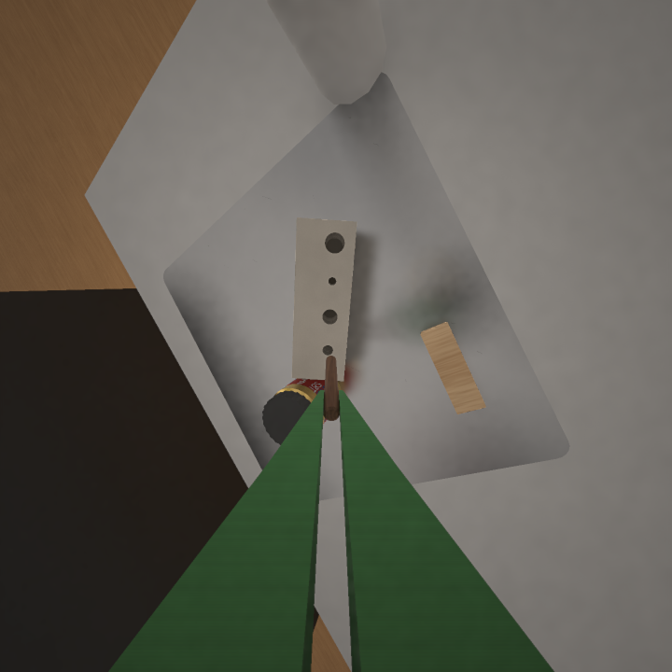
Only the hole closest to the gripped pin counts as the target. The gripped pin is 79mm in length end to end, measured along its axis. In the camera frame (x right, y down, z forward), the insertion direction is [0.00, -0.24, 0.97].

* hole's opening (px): (327, 350)
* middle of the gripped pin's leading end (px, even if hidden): (331, 359)
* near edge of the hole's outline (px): (327, 345)
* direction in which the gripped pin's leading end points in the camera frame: [0.00, -0.25, 0.97]
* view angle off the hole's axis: 17 degrees
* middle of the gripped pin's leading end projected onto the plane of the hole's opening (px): (331, 352)
